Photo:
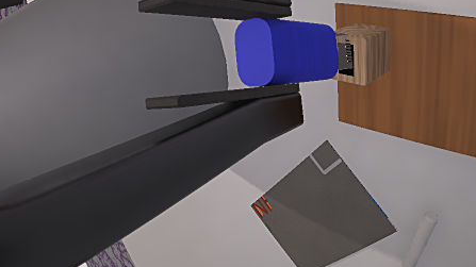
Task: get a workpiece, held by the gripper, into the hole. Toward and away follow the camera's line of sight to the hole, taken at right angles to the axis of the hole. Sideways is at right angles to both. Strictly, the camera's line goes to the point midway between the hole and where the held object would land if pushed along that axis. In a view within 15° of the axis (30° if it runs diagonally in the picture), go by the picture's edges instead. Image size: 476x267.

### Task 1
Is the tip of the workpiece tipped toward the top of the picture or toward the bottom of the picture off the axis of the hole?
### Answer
down
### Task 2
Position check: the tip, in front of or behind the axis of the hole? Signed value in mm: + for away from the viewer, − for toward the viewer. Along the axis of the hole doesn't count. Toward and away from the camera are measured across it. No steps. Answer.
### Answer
-4.1
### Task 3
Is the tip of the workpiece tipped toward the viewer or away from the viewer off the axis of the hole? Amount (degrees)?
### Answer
14° away
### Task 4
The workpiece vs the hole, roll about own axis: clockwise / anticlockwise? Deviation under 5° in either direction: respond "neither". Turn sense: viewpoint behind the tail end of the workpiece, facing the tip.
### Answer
anticlockwise
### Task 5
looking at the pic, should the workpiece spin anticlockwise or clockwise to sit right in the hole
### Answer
clockwise
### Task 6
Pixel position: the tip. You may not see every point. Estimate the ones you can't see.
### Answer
[342, 52]
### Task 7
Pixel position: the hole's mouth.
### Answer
[345, 59]
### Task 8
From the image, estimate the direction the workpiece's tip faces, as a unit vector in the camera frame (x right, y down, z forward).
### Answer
[0.56, 0.00, 0.83]
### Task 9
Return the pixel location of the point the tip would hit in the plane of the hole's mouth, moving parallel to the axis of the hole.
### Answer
[350, 48]
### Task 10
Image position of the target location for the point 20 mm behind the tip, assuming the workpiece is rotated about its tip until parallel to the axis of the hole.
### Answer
[306, 68]
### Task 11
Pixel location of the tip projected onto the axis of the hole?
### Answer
[337, 63]
